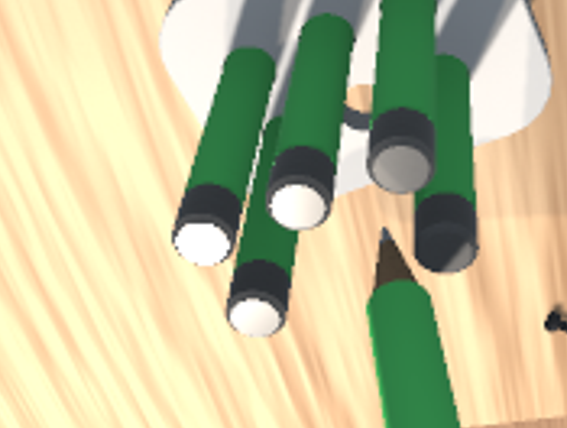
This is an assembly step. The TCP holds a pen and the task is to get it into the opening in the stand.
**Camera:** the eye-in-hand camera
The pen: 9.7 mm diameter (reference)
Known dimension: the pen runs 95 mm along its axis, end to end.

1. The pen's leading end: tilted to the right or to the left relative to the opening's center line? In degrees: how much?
left, 8°
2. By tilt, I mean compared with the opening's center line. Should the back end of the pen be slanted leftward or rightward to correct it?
It should be slanted leftward.
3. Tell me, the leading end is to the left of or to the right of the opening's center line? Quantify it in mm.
right, 5.2 mm
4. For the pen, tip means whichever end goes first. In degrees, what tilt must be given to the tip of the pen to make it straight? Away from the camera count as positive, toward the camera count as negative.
-2°
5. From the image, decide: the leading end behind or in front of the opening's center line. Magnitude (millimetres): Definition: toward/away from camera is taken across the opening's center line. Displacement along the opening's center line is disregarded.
in front, 0.9 mm
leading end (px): x=384, y=229
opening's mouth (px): x=364, y=108
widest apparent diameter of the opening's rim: 55 px
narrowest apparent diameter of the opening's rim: 47 px
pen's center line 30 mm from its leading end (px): x=408, y=357
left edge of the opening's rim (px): x=336, y=106
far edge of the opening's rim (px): x=362, y=131
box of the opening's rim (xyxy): [336, 84, 391, 131]
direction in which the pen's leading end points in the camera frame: [-0.20, -0.67, 0.72]
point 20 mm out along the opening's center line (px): x=358, y=167
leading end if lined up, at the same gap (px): x=352, y=232
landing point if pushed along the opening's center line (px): x=391, y=105
